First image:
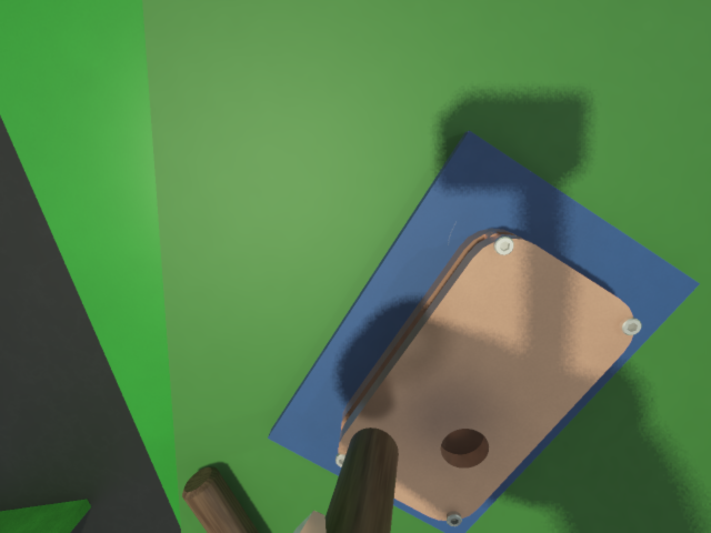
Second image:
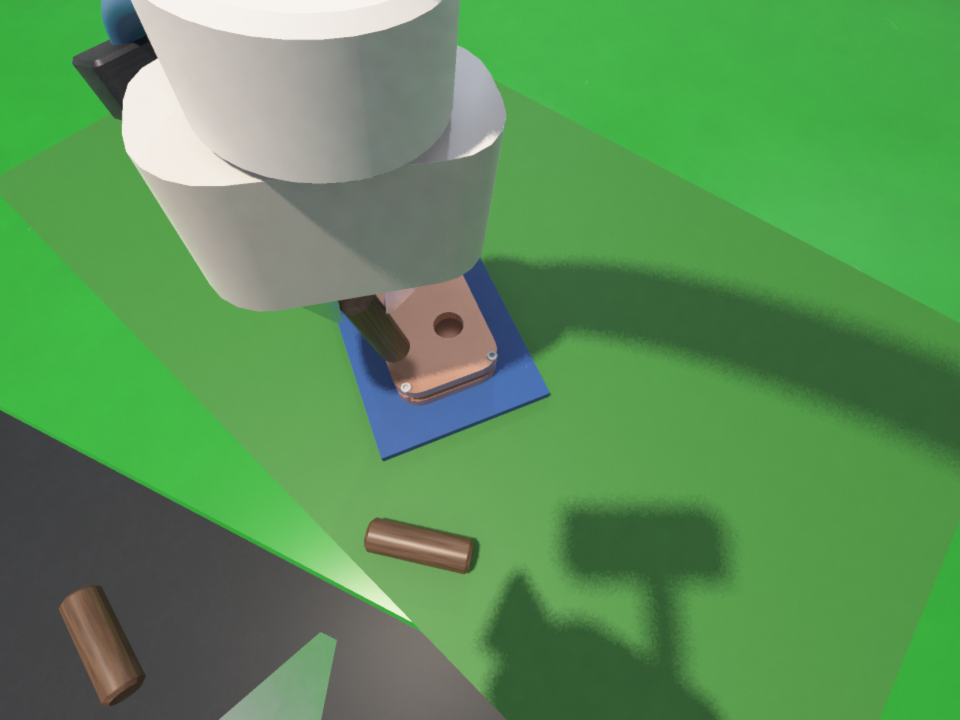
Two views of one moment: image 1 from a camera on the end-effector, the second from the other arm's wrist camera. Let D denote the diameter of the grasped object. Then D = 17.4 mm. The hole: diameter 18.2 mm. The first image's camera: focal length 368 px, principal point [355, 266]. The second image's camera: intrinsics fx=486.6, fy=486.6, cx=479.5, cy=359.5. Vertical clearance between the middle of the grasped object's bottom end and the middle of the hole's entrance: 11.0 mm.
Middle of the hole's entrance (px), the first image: [464, 448]
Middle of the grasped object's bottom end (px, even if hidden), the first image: [374, 447]
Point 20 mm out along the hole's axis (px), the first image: [478, 493]
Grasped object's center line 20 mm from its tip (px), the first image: [365, 488]
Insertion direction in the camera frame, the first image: [0.05, -0.27, 0.96]
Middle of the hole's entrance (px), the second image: [448, 324]
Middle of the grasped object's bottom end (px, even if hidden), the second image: [396, 350]
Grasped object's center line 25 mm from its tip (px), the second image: [378, 328]
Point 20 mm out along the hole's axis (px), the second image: [445, 306]
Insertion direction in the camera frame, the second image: [0.01, 0.46, 0.89]
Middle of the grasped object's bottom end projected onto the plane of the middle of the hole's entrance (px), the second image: [399, 359]
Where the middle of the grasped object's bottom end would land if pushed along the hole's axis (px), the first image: [374, 426]

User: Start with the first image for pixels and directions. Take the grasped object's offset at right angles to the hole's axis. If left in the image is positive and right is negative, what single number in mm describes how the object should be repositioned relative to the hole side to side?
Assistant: -32.5 mm

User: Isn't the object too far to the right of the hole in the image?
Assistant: No

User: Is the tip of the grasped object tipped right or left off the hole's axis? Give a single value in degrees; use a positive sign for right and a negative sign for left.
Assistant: 6

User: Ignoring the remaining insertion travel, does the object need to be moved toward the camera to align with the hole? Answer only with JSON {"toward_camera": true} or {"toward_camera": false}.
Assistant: {"toward_camera": false}

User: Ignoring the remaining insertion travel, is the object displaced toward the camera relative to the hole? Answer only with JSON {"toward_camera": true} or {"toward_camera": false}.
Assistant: {"toward_camera": true}

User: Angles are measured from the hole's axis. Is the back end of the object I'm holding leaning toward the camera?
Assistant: Yes.

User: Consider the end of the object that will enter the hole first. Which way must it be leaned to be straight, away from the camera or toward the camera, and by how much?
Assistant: Toward the camera, 10°

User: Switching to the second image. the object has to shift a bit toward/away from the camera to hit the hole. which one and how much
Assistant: away, 15.1 mm
